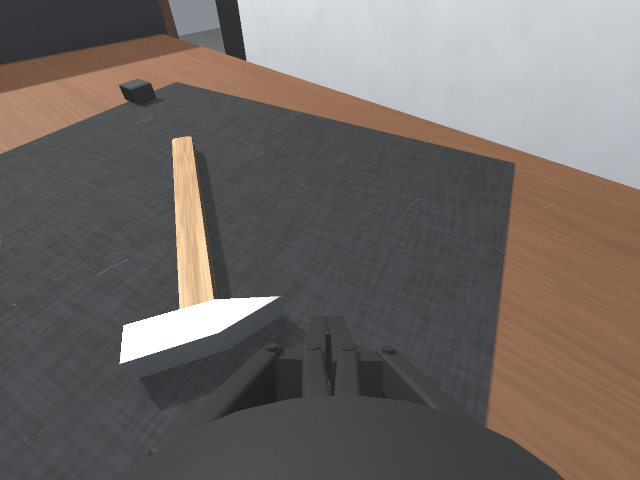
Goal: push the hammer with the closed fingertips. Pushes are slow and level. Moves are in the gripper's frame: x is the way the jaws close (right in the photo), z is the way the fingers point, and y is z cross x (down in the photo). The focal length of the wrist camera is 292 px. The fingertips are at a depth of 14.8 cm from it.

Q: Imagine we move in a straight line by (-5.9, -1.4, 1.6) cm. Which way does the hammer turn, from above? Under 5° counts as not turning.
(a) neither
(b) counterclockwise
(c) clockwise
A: b

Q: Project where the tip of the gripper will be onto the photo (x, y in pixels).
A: (220, 297)

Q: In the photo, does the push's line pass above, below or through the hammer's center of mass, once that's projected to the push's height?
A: Above it

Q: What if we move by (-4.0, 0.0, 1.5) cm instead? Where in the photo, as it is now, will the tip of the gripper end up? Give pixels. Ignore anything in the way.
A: (255, 322)
